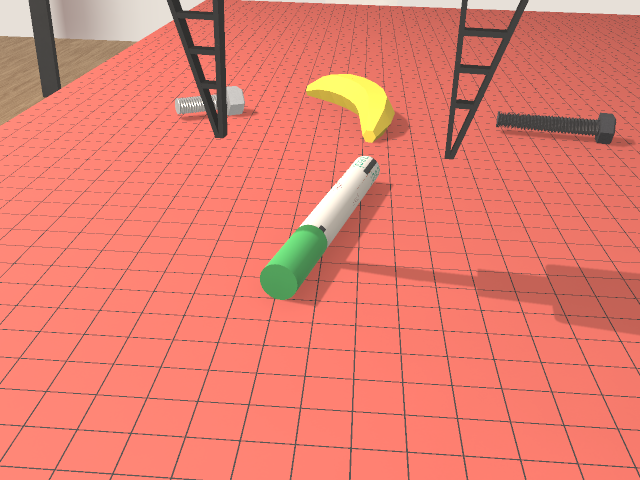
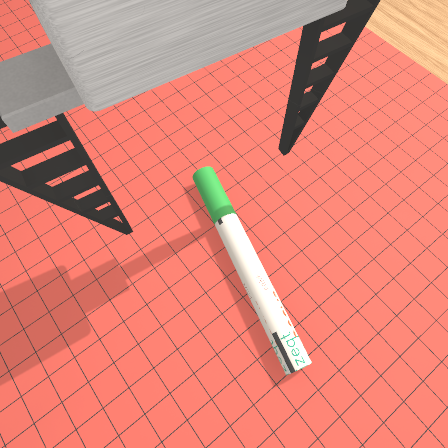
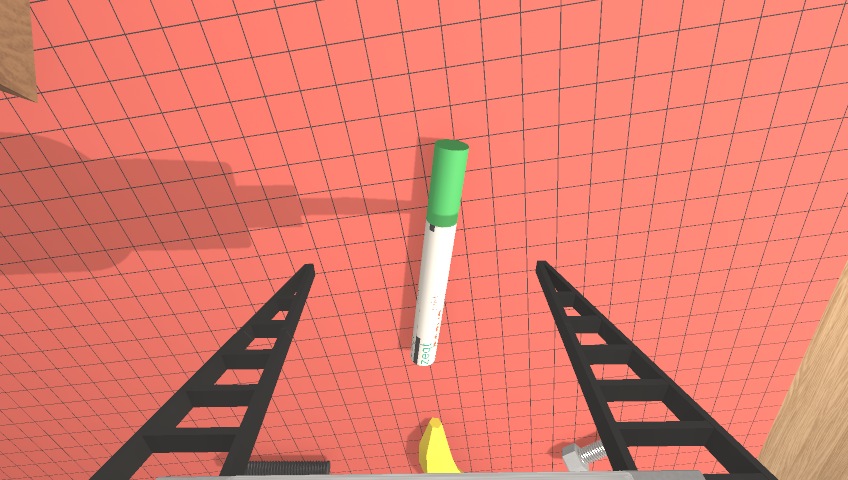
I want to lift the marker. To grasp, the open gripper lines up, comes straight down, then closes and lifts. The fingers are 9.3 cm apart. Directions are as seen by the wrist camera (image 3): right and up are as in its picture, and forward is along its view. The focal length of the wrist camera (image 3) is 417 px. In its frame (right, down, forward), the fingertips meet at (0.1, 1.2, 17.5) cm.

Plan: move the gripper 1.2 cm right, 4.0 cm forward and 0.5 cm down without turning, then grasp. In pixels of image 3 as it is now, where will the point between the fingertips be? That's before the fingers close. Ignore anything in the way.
(449, 271)

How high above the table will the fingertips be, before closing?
2.3 cm

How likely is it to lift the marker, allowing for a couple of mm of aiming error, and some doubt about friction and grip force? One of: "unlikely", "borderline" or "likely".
unlikely
